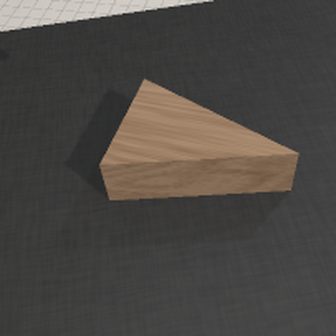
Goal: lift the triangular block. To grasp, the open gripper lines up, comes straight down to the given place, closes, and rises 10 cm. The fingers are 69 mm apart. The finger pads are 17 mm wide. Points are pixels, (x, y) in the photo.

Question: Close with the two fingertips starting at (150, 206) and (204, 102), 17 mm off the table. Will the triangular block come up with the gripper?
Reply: Yes
